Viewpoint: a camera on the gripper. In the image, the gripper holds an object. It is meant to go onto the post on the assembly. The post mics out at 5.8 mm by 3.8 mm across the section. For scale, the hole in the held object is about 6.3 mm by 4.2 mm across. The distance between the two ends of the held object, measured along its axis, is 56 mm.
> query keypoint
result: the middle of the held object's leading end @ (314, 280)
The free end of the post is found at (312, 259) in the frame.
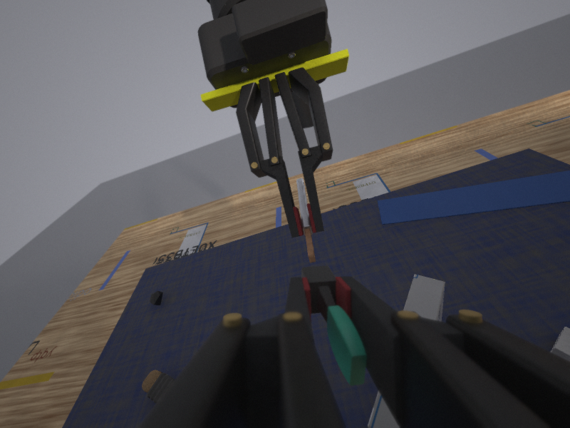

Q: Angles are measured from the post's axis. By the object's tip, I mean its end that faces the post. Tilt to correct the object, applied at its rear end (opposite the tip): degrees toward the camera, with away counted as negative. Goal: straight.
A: -12°

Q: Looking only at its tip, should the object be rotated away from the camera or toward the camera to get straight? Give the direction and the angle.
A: Toward the camera, 12°

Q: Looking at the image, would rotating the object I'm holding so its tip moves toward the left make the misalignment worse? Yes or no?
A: Yes

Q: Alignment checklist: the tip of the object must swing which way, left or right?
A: right

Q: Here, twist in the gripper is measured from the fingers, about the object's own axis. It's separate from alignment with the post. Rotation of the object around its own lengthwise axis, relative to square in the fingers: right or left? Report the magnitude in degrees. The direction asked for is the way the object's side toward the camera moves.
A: 1 deg right

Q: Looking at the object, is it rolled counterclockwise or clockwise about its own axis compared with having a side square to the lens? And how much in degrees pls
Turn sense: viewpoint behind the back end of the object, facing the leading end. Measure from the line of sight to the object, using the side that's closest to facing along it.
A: 24 deg clockwise

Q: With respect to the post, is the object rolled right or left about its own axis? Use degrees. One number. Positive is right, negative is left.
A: 15

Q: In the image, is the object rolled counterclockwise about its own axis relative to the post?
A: No

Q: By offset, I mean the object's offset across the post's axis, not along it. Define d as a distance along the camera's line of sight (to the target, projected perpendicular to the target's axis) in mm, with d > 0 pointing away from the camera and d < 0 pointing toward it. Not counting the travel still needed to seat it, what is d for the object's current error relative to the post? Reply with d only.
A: -1.2

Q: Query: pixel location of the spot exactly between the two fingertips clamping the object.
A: (321, 299)

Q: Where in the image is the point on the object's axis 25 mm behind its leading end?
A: (328, 309)

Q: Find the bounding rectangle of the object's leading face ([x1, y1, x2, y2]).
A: [301, 265, 328, 295]

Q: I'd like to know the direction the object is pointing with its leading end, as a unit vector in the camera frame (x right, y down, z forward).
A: [-0.13, -0.25, 0.96]

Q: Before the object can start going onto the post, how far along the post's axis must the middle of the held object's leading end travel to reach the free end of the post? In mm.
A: 19.1 mm

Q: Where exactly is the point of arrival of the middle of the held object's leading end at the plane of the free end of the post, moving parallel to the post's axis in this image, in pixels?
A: (311, 258)

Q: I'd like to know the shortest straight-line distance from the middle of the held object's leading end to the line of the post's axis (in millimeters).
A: 1.2
